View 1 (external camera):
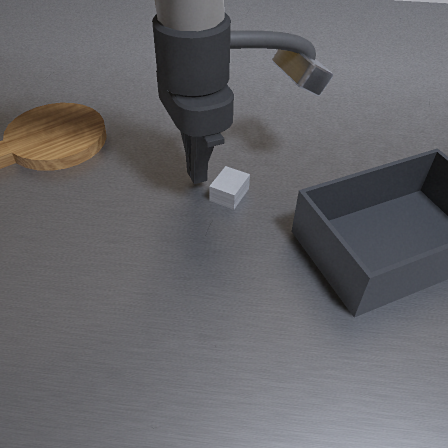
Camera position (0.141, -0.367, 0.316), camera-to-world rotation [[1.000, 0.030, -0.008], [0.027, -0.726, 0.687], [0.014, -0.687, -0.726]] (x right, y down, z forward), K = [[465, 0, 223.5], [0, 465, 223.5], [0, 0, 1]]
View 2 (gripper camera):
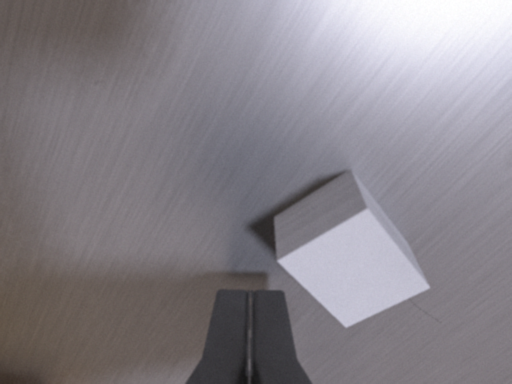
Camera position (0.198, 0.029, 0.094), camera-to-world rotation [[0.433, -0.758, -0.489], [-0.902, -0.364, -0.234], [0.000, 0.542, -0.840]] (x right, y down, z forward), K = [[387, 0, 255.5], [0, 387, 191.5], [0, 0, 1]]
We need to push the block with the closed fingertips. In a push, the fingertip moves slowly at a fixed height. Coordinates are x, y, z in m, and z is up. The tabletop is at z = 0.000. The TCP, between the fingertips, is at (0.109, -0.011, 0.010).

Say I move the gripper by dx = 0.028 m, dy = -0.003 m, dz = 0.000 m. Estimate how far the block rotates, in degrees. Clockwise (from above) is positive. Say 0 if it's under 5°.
34

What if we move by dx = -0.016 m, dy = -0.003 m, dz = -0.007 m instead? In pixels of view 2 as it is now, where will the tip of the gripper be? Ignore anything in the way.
(239, 322)

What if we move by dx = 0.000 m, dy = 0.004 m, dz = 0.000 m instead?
(239, 302)

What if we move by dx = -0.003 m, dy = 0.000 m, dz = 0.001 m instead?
(246, 314)

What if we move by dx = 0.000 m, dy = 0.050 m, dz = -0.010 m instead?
(103, 233)
